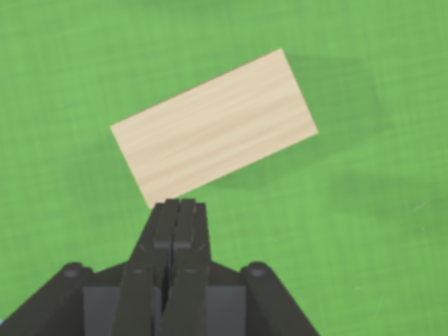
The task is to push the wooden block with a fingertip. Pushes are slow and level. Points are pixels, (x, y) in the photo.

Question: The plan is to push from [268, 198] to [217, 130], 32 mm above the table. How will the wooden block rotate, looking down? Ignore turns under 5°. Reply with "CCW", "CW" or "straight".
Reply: straight
